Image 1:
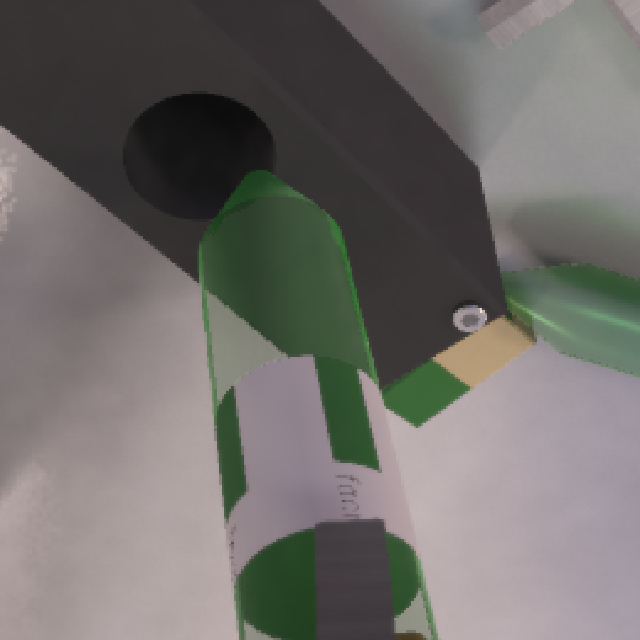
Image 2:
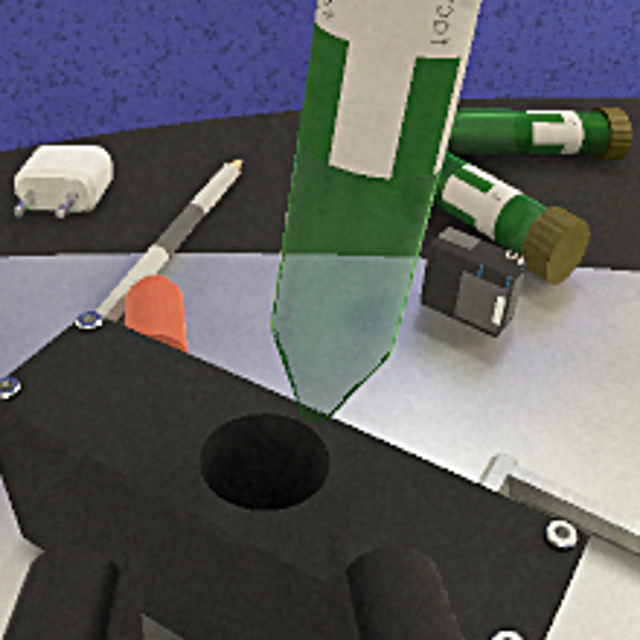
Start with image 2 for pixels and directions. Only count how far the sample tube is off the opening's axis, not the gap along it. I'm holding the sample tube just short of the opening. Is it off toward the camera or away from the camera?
It's off away from the camera.
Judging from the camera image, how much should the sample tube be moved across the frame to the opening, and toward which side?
9.4 mm toward the left
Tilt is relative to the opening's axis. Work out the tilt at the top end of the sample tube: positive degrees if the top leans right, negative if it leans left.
+6°
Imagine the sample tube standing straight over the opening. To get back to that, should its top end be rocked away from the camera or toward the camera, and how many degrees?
Toward the camera, 2 degrees.
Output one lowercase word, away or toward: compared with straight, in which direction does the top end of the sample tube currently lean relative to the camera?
away
